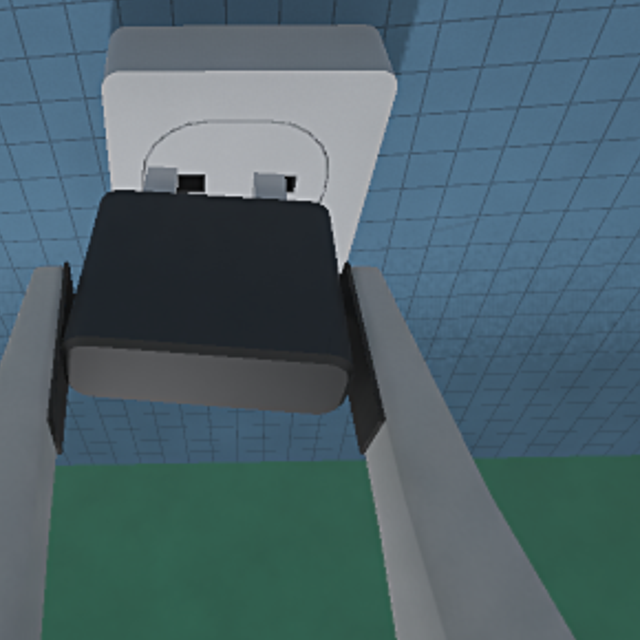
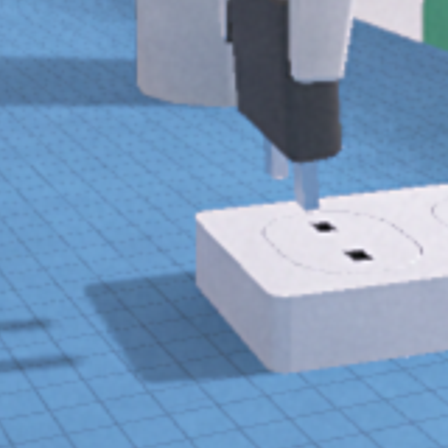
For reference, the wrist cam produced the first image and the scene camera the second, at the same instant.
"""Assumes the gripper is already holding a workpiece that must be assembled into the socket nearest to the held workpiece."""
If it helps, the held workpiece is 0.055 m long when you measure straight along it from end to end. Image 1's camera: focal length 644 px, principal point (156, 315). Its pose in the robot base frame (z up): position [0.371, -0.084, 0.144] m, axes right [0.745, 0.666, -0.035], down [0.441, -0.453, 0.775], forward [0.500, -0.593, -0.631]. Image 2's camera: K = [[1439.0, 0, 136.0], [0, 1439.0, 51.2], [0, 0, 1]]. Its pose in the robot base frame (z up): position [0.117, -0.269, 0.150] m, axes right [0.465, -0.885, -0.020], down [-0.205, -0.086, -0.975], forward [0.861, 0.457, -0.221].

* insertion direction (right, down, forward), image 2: [0.02, 0.97, 0.22]
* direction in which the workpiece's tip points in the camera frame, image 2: [0.10, 0.95, 0.30]
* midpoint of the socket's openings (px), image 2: (340, 240)

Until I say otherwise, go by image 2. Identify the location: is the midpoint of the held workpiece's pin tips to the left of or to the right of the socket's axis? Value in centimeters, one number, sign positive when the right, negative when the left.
-1.2
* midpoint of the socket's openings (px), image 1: (234, 184)
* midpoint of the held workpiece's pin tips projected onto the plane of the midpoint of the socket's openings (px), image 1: (213, 129)
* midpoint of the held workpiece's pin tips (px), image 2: (291, 190)
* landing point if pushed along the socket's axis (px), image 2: (291, 255)
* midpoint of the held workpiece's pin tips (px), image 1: (215, 177)
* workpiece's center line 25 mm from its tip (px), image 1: (210, 253)
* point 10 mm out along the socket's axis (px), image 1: (235, 211)
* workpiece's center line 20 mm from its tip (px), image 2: (286, 115)

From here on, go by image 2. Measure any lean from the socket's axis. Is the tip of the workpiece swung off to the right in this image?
Yes.

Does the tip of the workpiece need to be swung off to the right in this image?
No.

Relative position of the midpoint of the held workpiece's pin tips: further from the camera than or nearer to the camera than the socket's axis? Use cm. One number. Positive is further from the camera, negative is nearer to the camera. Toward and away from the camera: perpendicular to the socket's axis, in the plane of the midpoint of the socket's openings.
-1.1

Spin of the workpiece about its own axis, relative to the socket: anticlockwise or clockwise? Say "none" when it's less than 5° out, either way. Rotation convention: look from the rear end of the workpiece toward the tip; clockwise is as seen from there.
none
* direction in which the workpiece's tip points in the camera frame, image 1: [0.10, -0.71, 0.70]
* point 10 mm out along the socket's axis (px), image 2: (340, 203)
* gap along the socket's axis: 1.7 cm

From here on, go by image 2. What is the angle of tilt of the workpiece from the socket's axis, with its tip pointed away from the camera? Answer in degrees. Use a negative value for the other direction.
5.3
